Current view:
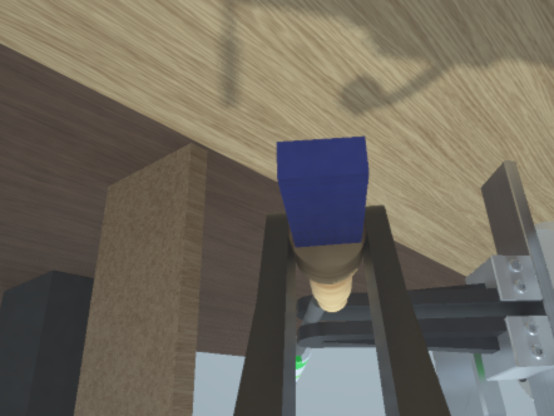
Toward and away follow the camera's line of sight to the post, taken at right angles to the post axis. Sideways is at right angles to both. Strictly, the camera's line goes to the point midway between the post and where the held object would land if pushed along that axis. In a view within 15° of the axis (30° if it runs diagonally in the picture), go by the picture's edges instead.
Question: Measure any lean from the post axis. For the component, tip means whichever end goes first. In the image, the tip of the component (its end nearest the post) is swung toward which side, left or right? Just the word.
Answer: right

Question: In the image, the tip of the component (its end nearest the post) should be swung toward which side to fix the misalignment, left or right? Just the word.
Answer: left

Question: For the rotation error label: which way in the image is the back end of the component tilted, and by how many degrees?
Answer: Left, 7°

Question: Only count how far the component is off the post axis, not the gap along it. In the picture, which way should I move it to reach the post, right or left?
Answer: left

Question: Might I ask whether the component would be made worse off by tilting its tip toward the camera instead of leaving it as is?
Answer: No

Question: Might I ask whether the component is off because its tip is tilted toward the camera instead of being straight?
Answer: No

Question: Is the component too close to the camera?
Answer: No.
